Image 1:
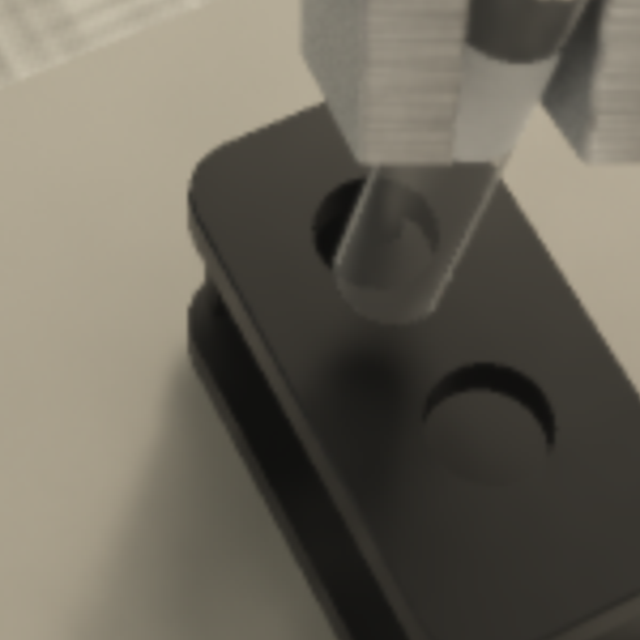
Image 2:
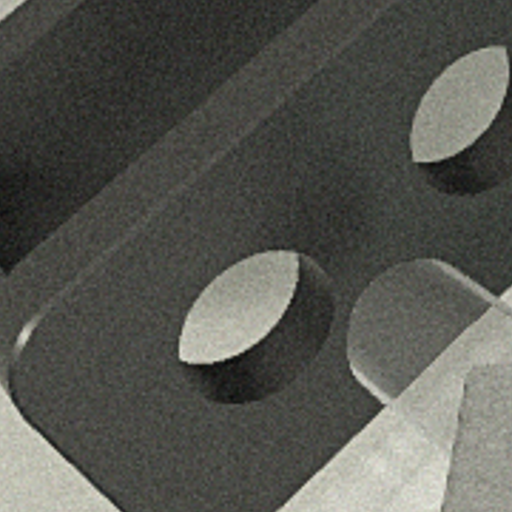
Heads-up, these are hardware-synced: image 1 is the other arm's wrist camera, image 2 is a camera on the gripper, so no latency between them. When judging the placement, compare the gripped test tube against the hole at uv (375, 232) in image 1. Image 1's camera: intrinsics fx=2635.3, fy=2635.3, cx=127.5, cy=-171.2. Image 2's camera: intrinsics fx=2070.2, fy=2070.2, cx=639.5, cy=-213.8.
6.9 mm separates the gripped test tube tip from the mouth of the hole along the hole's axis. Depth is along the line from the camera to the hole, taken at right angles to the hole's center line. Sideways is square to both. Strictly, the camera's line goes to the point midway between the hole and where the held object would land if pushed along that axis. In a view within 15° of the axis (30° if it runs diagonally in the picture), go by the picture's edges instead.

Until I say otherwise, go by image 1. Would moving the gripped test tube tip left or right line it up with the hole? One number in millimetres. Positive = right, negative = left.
-1.7

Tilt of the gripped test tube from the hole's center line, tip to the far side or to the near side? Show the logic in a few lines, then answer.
If it were straight, the gripped test tube would be seen about 28° from end-on
It's seen about 31° from end-on
Its back end leans 31 - 28 = 3° to the far side, so its tip points to the near side
Answer: Near side

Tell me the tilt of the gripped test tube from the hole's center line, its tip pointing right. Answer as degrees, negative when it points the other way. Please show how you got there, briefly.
Tip at (386, 279)
30 mm back along its center line: (460, 117)
If it were straight, that would be at (408, 118)
The difference has a component of 51.4 px right
At about 11.56 px/mm, that's 51.4 / 11.56 = 4.4 mm
Its back end leans asin(4.4 / 30) = 8° that way, so its tip points left
Answer: -8

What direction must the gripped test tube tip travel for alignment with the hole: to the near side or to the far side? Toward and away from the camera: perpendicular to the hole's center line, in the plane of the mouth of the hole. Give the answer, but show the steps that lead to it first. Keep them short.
Image 1: tip at (386, 279), hole at (375, 232)
Image 2: tip at (406, 323), hole at (258, 328)
Let g be the gap along the axis, d the offset away from image 1's camera, and s the offset to the right in image 1
s ≈ 1.7 mm
In image 1 it looks -4.3 mm out along the axis: 0.48 g + 0.88 d - 0.01 s = -4.3
In image 2 it looks 7.3 mm out along the axis: 0.65 g - 0.44 d - 0.62 s = 7.3
Solving: g = 7.0 mm, d = -8.7 mm
Answer: Far side

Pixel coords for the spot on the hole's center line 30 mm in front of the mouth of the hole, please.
(394, 74)

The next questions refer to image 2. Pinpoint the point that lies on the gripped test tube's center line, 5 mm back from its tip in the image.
(437, 348)

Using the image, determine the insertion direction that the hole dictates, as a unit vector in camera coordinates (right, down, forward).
[-0.57, -0.29, 0.77]

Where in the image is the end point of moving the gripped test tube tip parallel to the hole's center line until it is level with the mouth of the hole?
(362, 280)

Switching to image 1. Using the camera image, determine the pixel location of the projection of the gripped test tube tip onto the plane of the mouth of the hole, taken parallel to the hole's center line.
(382, 312)
